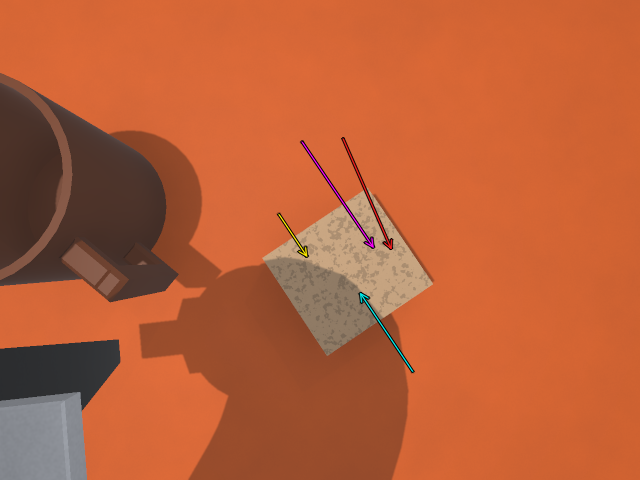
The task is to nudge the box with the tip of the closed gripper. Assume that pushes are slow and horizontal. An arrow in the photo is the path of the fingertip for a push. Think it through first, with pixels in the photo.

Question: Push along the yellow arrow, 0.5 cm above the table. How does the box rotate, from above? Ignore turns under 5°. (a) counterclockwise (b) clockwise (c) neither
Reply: Center of mass: (345, 270)
Path: (278, 214) to (306, 255)
Looking along the push, its line passes 1.4 cm right of the center of mass.
Pushing on the right turns it counterclockwise.
Answer: a
